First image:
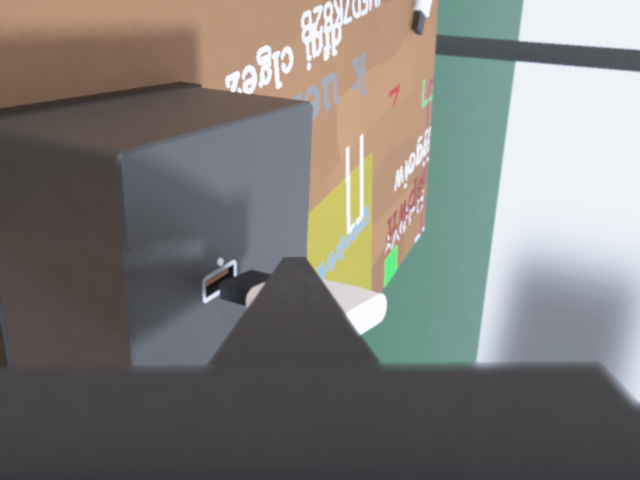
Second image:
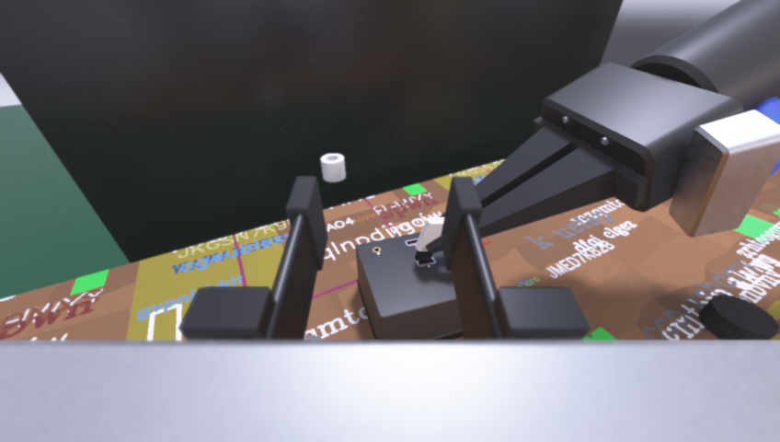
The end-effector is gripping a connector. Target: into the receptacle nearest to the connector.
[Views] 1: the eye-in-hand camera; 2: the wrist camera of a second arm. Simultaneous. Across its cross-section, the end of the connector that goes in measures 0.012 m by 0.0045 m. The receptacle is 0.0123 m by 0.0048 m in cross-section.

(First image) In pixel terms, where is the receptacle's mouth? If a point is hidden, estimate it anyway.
(220, 280)
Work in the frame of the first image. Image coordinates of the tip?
(235, 283)
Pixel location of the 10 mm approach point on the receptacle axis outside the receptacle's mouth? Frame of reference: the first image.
(253, 290)
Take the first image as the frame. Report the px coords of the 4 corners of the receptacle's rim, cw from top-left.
(205, 281), (233, 263), (233, 280), (205, 298)
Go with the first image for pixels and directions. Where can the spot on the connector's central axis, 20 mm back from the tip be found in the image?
(295, 299)
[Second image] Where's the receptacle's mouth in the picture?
(426, 261)
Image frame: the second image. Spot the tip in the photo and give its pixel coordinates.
(422, 258)
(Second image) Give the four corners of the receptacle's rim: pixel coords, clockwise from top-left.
(417, 261), (432, 258), (434, 262), (420, 265)
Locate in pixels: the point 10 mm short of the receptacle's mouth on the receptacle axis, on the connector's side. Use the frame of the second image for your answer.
(427, 252)
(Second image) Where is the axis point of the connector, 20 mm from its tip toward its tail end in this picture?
(430, 240)
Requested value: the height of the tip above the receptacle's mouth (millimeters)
2.9
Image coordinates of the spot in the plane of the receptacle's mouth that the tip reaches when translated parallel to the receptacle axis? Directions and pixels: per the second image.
(422, 261)
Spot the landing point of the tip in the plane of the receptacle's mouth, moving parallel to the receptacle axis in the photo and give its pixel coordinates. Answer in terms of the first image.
(226, 281)
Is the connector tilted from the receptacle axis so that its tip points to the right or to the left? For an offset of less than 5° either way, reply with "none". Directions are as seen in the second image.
left
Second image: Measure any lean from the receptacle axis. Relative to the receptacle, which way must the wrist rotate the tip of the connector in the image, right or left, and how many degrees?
Right, 13 degrees
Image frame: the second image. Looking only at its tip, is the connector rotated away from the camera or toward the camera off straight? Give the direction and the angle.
Away from the camera, 2°
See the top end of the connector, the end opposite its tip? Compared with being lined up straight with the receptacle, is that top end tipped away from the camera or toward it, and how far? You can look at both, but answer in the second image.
Toward the camera, 2 degrees.
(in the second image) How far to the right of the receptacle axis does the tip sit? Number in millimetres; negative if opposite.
-3.1
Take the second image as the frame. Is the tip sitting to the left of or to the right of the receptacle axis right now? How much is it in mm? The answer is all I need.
3.1 mm left
